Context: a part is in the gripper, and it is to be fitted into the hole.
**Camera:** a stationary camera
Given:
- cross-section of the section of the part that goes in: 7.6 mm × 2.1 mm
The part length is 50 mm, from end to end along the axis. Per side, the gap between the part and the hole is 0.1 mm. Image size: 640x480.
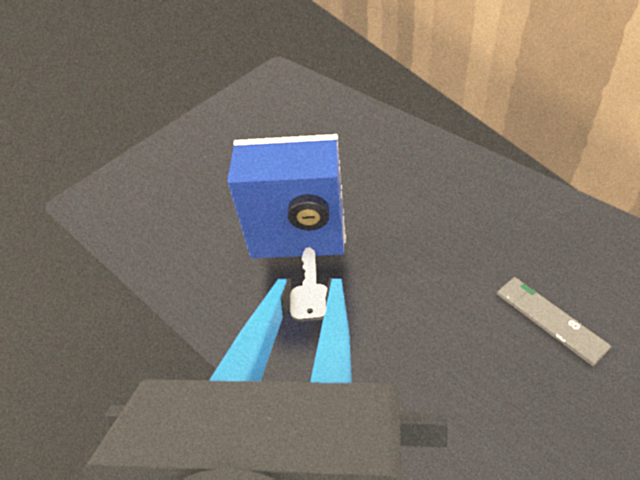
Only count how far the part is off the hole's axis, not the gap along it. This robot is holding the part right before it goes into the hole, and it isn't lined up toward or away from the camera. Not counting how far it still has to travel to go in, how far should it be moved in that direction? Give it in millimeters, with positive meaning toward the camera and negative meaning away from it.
+10.4 mm
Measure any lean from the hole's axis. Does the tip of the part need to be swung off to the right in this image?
Yes.
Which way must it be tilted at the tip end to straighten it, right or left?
right
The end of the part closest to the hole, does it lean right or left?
It leans left.
